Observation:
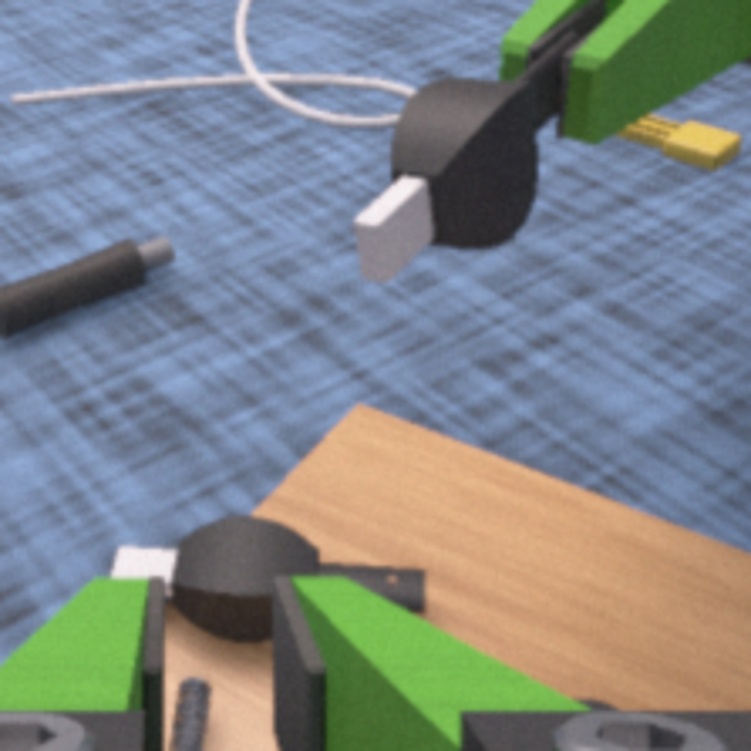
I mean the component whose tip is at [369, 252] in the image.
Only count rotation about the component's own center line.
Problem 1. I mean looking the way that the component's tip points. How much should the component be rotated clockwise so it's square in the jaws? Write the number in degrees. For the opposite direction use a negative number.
-7.5
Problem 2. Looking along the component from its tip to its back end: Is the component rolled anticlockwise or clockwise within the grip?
anticlockwise
